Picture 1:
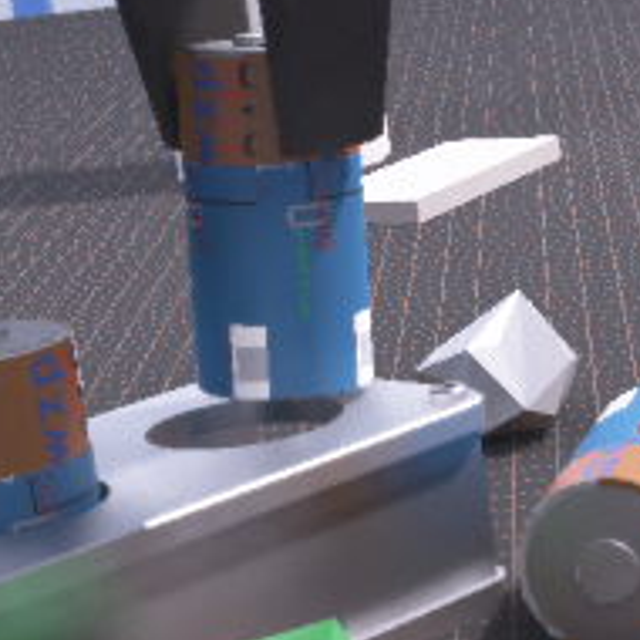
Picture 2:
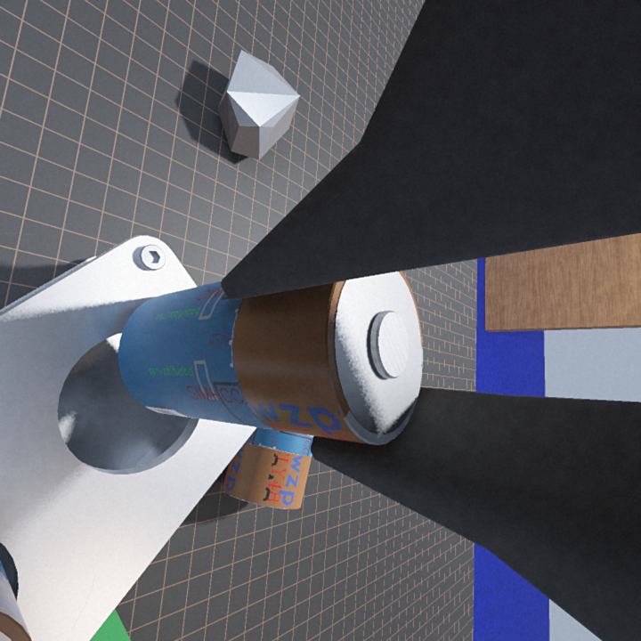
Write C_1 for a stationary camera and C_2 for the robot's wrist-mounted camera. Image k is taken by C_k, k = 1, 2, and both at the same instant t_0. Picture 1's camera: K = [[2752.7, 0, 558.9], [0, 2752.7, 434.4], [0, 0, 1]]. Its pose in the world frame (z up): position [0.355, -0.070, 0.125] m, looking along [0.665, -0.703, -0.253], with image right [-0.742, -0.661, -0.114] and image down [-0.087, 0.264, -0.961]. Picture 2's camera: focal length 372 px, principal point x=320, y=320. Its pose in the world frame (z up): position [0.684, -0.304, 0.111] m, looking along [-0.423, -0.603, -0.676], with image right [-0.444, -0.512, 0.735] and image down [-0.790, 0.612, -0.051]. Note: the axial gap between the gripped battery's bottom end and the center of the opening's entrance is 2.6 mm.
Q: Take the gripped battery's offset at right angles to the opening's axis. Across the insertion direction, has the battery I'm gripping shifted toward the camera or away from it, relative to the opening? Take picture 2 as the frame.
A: It has shifted away from the camera.

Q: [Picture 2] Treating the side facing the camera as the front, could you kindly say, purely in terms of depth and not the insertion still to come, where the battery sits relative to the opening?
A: Behind it

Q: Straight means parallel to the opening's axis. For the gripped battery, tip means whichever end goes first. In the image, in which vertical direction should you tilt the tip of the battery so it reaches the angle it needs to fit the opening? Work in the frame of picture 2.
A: Up

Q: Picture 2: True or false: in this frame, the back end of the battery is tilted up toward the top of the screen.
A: True

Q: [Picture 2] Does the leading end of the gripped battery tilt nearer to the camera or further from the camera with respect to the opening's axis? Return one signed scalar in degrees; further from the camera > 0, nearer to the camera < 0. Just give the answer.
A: -4.3

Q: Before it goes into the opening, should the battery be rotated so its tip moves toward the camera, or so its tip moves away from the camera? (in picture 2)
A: It should be rotated so its tip moves away from the camera.
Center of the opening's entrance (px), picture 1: x=244, y=421
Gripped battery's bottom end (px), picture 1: x=285, y=383
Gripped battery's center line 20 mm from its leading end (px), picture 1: x=277, y=249
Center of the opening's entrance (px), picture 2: x=141, y=400
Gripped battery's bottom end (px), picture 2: x=179, y=352
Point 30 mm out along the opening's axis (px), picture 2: x=222, y=419
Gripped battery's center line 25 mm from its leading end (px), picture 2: x=258, y=349
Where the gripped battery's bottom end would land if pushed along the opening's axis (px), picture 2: x=174, y=352
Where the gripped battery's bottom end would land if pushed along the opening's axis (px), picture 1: x=287, y=399
